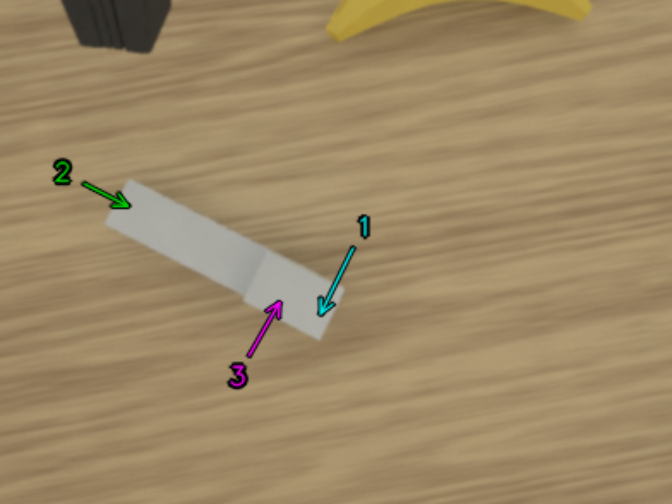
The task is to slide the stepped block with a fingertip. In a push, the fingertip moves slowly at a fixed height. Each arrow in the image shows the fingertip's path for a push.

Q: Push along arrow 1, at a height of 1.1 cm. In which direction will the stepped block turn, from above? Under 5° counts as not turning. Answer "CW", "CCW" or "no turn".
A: CW
